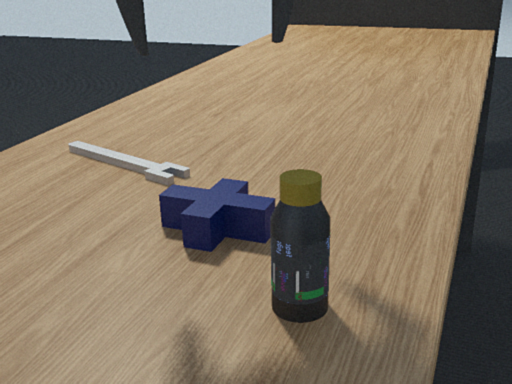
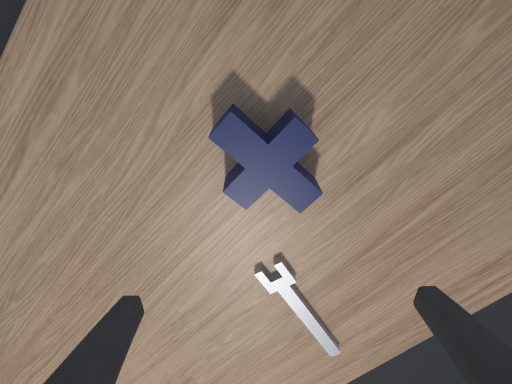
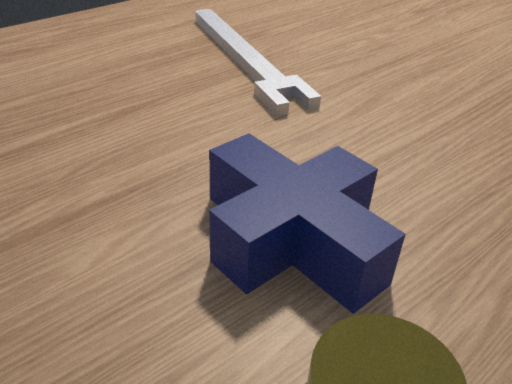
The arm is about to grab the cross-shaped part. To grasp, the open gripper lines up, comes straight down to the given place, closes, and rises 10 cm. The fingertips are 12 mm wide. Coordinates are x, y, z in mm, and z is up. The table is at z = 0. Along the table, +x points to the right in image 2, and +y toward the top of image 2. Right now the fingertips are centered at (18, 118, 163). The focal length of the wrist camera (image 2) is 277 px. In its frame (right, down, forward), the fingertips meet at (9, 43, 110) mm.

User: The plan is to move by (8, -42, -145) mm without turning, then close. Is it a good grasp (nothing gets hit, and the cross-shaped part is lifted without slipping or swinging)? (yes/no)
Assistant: no
